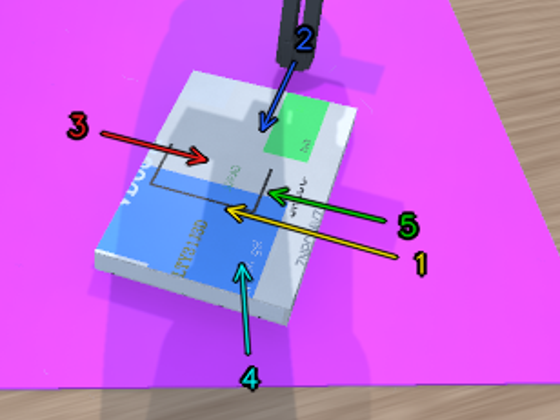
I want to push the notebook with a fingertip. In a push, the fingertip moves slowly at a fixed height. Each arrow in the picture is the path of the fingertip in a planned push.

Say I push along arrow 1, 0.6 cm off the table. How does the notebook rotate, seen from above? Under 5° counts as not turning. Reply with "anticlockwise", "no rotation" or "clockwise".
clockwise
